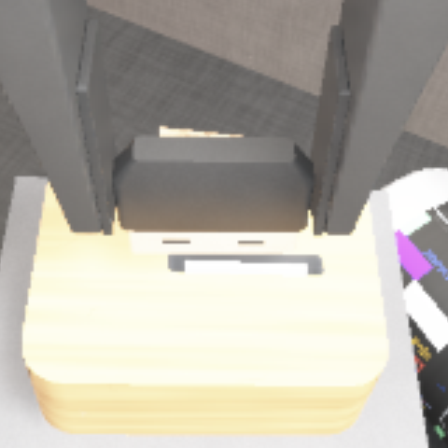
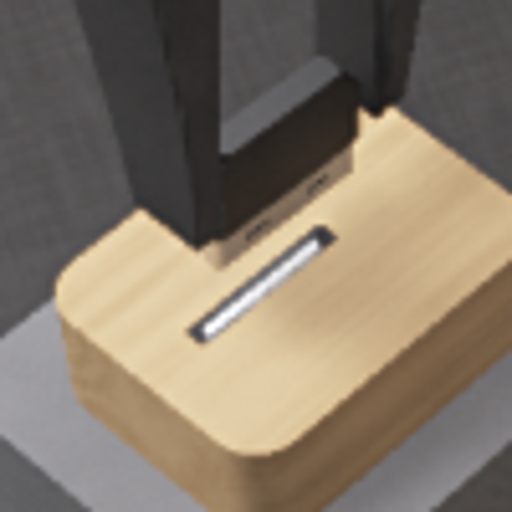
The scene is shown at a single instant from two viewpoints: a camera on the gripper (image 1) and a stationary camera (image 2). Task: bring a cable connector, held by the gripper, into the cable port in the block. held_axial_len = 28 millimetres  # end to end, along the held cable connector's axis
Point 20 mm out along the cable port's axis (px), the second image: (253, 212)
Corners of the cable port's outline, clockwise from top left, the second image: (181, 332), (319, 221), (340, 237), (202, 348)
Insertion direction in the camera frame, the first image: [-0.11, 0.58, 0.81]
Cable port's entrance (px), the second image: (262, 284)
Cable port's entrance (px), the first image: (246, 263)
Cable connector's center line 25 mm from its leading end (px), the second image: (274, 118)
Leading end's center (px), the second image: (279, 214)
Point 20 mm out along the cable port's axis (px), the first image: (255, 206)
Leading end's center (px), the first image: (213, 244)
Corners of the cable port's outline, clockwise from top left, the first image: (168, 250), (323, 255), (324, 276), (167, 272)
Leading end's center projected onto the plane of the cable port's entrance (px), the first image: (211, 272)
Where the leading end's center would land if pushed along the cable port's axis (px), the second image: (283, 251)
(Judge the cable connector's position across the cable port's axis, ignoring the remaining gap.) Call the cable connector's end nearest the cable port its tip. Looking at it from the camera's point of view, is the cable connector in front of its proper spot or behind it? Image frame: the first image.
front
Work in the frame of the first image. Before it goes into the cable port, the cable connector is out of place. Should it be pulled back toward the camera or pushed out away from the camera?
Pushed out
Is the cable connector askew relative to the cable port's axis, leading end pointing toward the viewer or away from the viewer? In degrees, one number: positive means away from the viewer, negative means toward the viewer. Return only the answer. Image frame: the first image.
-0.1
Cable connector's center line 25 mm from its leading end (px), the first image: (214, 162)
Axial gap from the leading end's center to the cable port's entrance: 10.4 mm
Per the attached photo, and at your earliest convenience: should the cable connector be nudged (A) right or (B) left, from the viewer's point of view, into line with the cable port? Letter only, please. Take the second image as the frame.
B
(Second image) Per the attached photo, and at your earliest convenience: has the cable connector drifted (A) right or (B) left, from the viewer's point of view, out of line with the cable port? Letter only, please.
A
